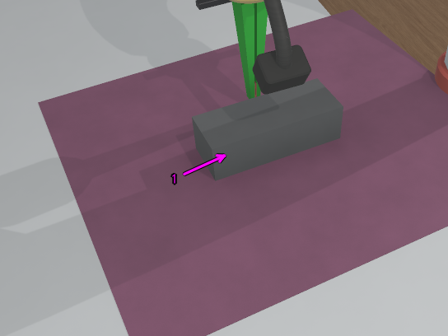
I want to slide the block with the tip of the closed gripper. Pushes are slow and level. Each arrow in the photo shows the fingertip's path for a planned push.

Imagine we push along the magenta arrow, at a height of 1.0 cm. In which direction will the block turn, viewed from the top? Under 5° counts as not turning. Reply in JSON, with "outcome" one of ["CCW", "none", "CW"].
{"outcome": "none"}
